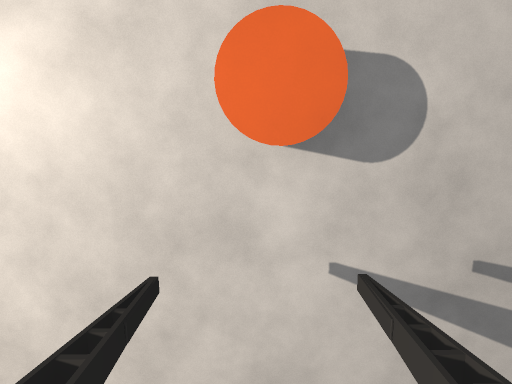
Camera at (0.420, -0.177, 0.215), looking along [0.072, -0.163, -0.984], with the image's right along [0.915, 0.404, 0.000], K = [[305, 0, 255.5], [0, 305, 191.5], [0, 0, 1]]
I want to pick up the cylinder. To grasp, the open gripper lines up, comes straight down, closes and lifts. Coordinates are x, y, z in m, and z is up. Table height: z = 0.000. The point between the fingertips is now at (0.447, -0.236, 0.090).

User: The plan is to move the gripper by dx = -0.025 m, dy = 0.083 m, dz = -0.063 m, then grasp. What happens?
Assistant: It's held firmly, and lifts cleanly.
